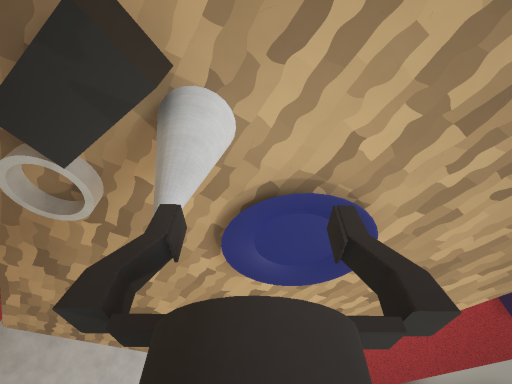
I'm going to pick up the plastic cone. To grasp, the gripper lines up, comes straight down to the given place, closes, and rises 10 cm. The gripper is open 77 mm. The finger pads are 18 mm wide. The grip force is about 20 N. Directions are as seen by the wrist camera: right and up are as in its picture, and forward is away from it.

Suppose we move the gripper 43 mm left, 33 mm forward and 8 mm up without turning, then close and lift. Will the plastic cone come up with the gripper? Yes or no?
Yes

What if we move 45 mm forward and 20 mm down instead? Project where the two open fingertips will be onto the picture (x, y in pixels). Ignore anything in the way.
(202, 238) and (311, 239)

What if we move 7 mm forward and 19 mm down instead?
(187, 248) and (325, 249)

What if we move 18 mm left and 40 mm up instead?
(150, 140) and (295, 141)

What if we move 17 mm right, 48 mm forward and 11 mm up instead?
(226, 194) and (334, 195)

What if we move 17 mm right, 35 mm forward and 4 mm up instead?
(225, 205) and (340, 205)

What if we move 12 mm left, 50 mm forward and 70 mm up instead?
(186, 113) and (292, 113)

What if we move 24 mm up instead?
(184, 171) and (329, 172)

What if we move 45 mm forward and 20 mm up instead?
(202, 182) and (311, 183)
